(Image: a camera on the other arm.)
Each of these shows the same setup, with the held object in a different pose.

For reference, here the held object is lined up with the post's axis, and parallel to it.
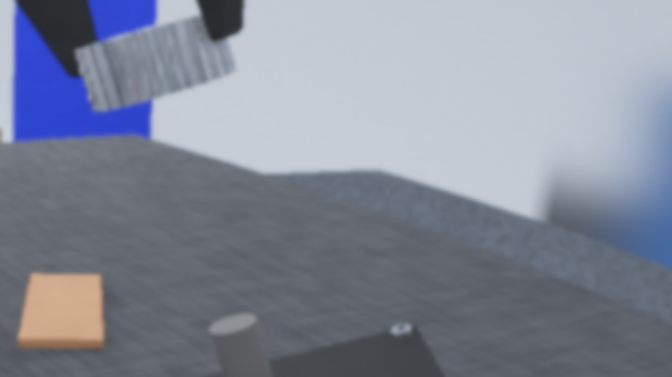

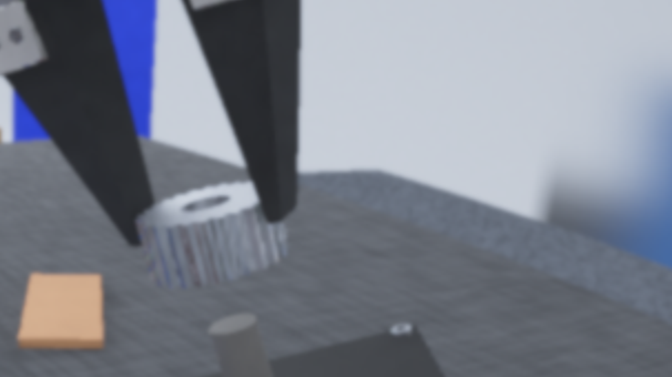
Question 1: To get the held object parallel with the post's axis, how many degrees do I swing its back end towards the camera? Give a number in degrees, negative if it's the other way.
-1

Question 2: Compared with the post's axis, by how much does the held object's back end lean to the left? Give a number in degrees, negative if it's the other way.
-2

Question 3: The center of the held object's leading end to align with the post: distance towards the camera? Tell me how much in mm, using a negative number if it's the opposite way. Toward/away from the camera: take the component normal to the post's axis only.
1.9
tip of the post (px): [232, 323]
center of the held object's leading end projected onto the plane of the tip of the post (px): [236, 320]
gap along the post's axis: 17.3 mm

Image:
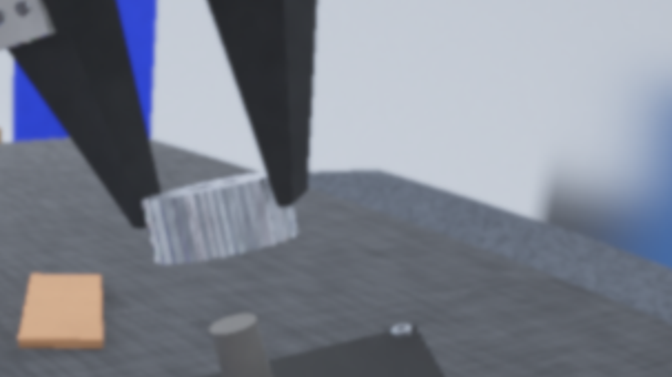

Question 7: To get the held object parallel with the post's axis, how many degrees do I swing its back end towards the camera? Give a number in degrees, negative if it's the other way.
7

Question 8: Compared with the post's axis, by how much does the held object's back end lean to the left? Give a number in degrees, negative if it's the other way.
-4

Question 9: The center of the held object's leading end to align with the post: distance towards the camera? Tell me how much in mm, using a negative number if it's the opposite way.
-4.8
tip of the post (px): [232, 323]
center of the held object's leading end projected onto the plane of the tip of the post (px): [248, 325]
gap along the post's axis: 22.5 mm

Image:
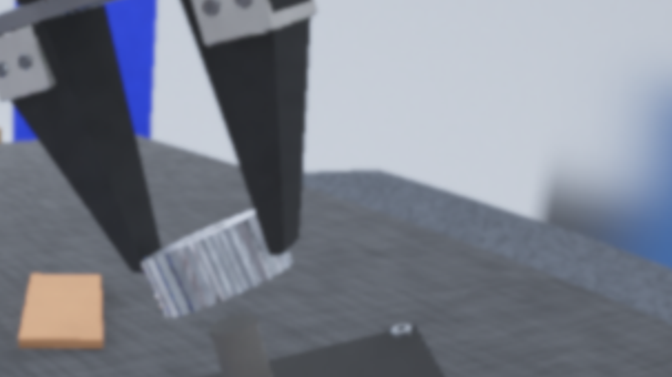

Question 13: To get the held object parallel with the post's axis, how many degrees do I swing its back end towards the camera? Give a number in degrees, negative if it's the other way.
10

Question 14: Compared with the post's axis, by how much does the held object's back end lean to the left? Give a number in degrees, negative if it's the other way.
8

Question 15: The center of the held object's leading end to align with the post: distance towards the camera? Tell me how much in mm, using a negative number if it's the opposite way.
1.0
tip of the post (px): [232, 323]
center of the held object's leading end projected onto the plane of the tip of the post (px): [238, 321]
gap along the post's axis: 9.5 mm

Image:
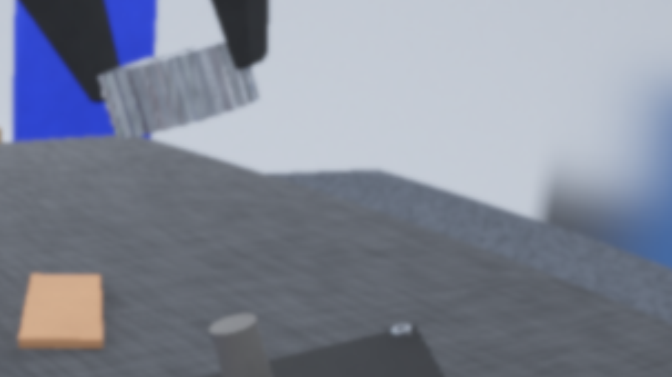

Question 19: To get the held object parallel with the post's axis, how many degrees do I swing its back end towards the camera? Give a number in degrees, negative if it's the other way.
0

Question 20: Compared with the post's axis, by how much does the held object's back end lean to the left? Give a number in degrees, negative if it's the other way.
0

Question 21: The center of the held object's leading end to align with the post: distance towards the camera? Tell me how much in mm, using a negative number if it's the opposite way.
-2.0
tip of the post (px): [232, 323]
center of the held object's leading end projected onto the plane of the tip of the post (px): [246, 322]
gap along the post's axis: 57.5 mm

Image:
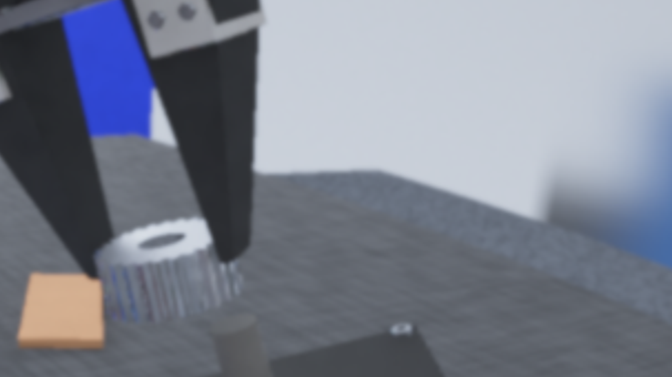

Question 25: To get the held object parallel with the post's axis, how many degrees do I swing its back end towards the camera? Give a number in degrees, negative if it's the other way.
-2

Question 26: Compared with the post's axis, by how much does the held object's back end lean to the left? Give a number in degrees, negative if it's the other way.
-4

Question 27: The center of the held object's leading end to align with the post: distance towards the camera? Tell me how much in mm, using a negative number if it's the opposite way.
7.5
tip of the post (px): [232, 323]
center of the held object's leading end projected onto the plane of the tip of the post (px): [184, 328]
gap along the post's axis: 9.7 mm

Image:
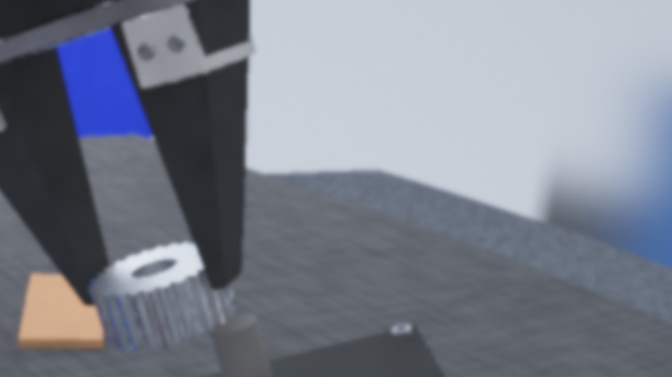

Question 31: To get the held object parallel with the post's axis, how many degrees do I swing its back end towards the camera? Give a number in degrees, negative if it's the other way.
-2

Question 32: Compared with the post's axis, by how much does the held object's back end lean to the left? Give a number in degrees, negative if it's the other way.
0

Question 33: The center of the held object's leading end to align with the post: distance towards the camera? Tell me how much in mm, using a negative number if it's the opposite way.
9.7
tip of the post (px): [232, 323]
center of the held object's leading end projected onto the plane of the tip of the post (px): [172, 329]
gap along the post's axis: 2.5 mm

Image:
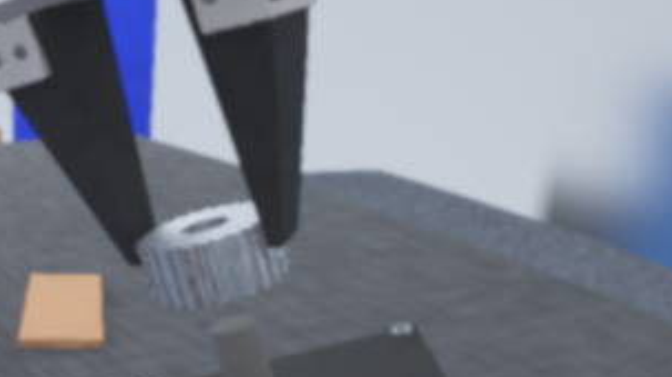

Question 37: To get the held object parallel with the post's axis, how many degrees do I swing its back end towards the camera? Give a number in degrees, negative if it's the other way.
0

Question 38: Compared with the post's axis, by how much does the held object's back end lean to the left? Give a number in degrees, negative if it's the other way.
0

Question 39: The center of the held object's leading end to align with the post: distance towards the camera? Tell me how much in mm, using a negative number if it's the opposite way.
0.0
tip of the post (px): [232, 323]
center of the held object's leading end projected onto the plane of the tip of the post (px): [232, 323]
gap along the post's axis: 12.0 mm
